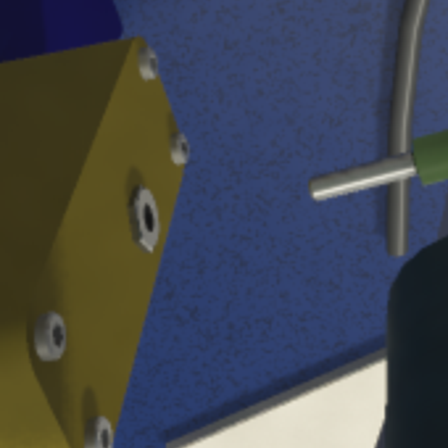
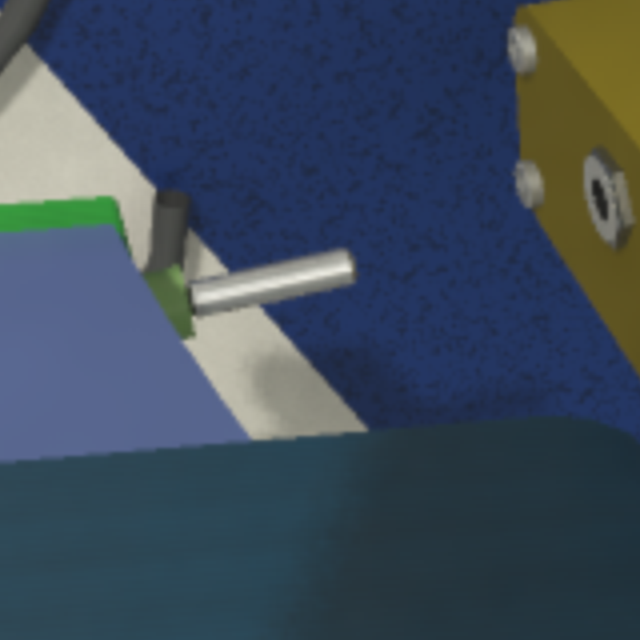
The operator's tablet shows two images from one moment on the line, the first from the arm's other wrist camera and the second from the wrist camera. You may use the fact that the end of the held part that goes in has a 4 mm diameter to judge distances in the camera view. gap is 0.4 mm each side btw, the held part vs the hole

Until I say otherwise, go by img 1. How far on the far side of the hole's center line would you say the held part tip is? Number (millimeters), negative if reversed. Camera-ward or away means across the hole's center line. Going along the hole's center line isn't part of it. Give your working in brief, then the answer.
Img 1: tip at [310, 189], hole at [148, 217]
Img 2: tip at [353, 264], hole at [600, 199]
Let g be the gap along the axis, d the offset away from img 1's camera, and s the offset downward in img 1
s ≈ 0.6 mm
In img 1 it looks 25.3 mm out along the axis: 0.95 g + 0.32 d = 25.3
In img 2 it looks 1.9 mm across the axis (down is positive): -0.94 d - 0.34 s = 1.9
Solving: g = 27.4 mm, d = -2.2 mm
Answer: -2.2
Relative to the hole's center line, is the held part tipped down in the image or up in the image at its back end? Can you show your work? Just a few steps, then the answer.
Tip at [310, 189]
20 mm back along its center line: [430, 158]
If it were straight, that would be at [431, 165]
The difference has a component of 7.1 px up in the image
At about 6.26 px/mm, that's 7.1 / 6.26 = 1.1 mm
Its back end leans asin(1.1 / 20) = 3° that way, so its tip points down in the image
Answer: up
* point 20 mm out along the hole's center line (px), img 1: [268, 194]
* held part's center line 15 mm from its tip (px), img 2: [215, 295]
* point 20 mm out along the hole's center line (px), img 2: [416, 234]
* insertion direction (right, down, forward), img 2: [0.98, -0.19, -0.01]
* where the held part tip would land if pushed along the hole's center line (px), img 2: [608, 216]
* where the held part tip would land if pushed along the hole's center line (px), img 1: [144, 222]
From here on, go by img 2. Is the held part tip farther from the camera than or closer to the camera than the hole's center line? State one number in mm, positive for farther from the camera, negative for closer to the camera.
-1.3
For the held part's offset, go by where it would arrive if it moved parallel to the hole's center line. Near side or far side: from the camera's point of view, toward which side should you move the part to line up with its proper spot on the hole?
Far side
